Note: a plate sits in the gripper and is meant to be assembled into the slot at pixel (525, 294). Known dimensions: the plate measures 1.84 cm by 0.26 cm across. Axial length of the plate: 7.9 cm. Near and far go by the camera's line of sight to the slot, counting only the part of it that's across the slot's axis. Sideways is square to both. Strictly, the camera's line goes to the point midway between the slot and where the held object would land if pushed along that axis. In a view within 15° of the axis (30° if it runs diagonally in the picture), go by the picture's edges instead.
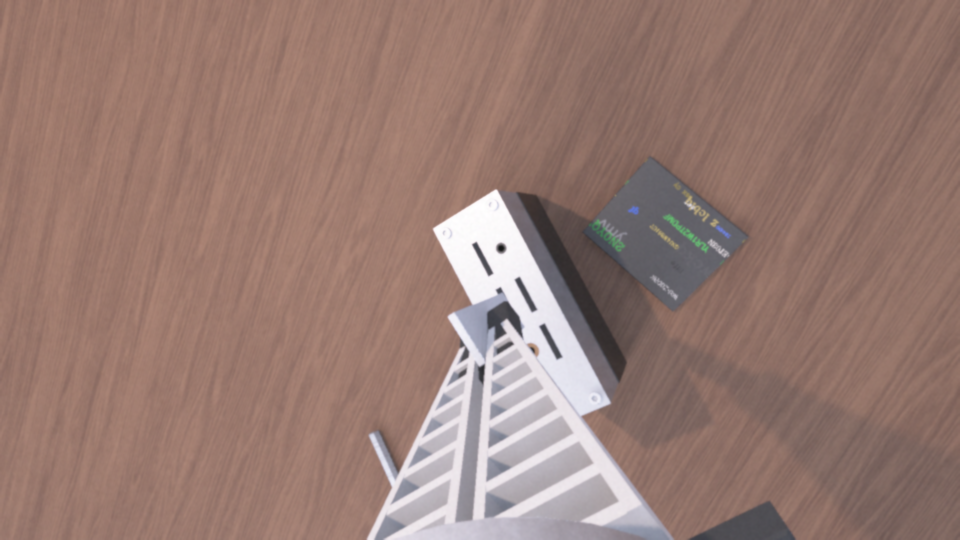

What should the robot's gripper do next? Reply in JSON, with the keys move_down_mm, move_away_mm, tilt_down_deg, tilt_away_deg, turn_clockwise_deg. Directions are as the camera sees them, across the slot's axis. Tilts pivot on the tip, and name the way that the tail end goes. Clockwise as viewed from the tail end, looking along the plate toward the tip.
{"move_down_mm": -3.9, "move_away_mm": 1.2, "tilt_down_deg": -1, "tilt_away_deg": 7, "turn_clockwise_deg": 5}
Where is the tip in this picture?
[511, 311]
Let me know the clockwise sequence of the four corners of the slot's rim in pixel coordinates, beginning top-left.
[513, 279], [519, 276], [537, 310], [531, 313]
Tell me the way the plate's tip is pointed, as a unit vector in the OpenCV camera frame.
[0.24, -0.05, 0.97]
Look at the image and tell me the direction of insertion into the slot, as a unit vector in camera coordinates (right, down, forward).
[0.35, -0.10, 0.93]
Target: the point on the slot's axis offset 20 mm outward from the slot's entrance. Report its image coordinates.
[514, 300]
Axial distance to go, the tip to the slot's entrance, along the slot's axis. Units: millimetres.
35 mm
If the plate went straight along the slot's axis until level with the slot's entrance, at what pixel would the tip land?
[531, 300]
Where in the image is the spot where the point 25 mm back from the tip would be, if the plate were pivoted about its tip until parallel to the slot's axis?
[494, 320]
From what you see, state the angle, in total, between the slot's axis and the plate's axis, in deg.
7
